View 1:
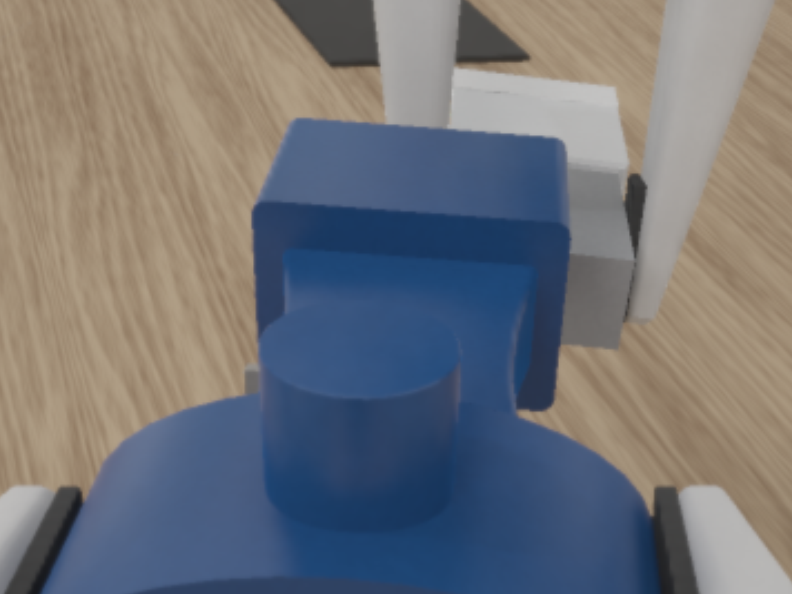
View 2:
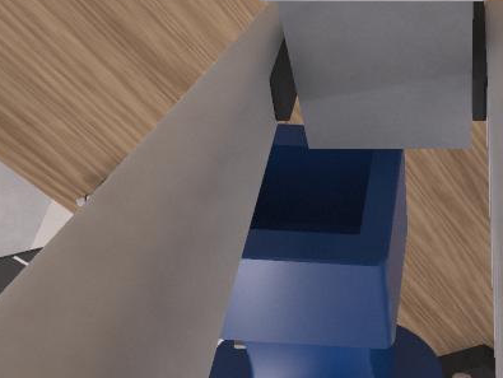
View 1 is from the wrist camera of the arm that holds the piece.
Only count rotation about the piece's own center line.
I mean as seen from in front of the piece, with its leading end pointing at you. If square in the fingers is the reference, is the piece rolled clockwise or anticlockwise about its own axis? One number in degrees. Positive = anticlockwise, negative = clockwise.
4

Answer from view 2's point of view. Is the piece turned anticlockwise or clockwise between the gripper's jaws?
Anticlockwise
